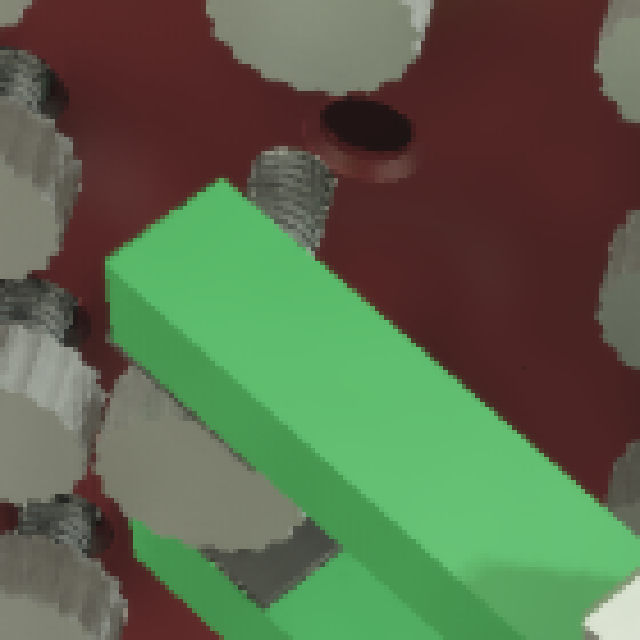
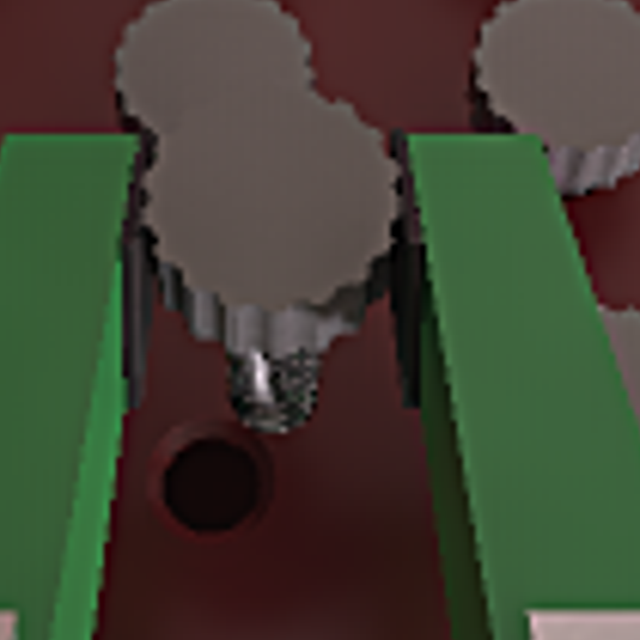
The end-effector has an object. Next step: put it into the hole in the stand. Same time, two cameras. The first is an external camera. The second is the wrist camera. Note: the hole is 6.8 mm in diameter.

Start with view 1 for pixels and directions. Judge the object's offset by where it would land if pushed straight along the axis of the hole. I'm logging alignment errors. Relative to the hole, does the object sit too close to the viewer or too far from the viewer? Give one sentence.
It sits too close to the viewer.

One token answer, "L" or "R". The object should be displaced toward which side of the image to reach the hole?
R

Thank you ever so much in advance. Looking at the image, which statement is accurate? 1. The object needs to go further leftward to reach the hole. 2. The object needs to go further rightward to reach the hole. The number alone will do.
2

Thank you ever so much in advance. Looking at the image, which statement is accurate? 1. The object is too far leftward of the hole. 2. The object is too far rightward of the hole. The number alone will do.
1
